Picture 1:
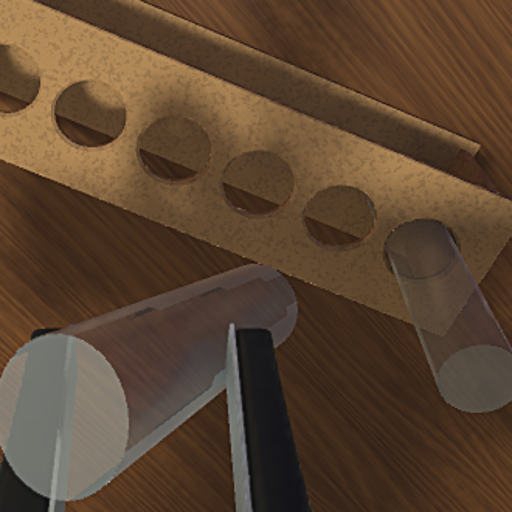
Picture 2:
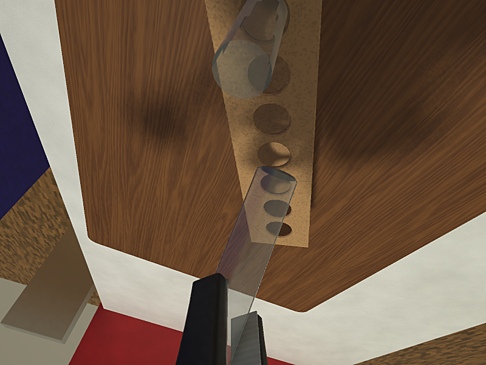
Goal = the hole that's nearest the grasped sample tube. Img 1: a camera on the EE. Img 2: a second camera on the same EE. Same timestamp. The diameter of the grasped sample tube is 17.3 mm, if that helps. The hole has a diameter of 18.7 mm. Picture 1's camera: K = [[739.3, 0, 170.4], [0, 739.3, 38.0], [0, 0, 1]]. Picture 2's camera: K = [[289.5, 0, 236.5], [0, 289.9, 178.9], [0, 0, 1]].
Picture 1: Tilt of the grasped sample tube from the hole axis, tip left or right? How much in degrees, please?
right, 16.0 degrees
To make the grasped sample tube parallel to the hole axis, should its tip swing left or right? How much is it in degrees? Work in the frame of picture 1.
left, 16.0 degrees
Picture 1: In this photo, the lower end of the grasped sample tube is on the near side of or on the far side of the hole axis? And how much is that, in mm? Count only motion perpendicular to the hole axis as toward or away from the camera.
far side, 7.0 mm
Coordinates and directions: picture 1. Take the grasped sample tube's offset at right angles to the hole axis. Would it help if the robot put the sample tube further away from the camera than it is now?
No
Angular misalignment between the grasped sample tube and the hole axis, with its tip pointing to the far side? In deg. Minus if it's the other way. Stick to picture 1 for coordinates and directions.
+30.5
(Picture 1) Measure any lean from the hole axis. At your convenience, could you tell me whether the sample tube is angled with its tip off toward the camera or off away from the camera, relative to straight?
Away
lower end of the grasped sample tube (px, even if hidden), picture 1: (258, 305)
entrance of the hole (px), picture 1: (258, 184)
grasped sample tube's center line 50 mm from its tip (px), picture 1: (169, 354)
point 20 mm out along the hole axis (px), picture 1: (263, 227)
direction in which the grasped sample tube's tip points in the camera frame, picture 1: [0.38, 0.18, 0.91]
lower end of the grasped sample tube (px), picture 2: (277, 173)
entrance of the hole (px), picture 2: (270, 120)
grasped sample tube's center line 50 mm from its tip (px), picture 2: (231, 294)
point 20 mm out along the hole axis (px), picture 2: (265, 145)
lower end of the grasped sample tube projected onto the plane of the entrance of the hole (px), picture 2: (285, 118)
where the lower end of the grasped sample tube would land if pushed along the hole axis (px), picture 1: (250, 209)
